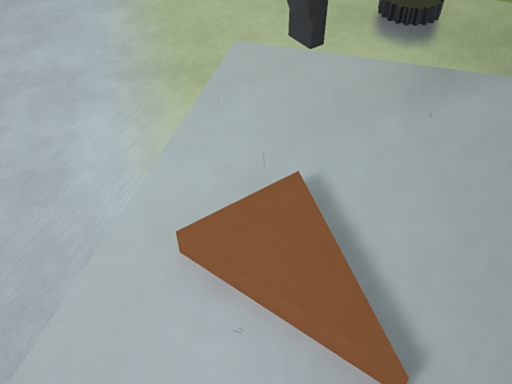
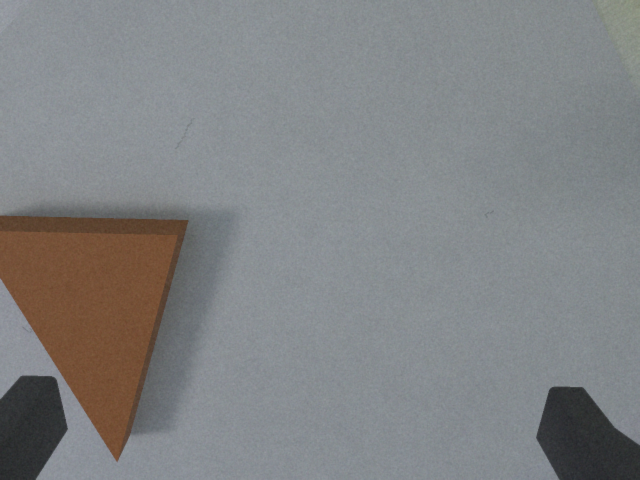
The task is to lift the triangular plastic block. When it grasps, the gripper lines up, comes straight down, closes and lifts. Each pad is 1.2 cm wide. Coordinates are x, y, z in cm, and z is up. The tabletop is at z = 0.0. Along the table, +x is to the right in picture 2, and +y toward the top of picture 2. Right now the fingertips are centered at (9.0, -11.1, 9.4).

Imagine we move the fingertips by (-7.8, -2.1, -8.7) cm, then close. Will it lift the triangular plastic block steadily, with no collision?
Yes.
